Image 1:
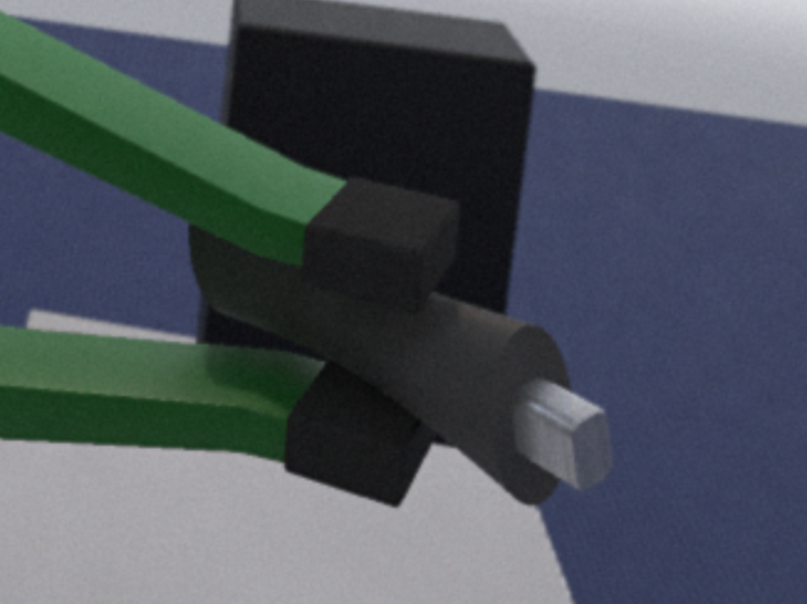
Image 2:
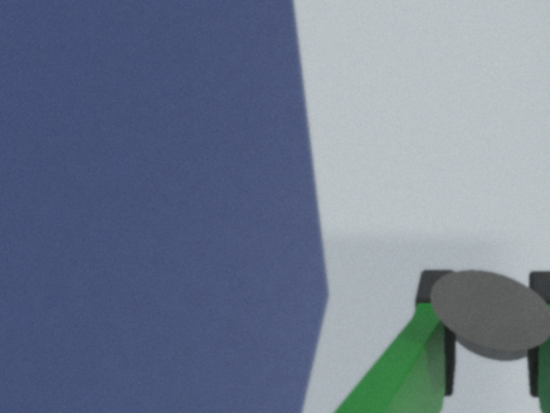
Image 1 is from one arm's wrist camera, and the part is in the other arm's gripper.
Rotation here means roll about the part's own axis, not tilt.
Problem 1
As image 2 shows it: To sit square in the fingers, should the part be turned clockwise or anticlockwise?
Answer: anticlockwise

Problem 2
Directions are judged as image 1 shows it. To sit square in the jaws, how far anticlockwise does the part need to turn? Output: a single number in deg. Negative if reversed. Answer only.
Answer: -17.2

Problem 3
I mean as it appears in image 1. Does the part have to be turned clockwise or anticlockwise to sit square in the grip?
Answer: clockwise

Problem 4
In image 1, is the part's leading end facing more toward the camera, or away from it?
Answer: toward

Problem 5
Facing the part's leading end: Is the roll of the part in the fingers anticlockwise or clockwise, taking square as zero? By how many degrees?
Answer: anticlockwise, 17.2 degrees
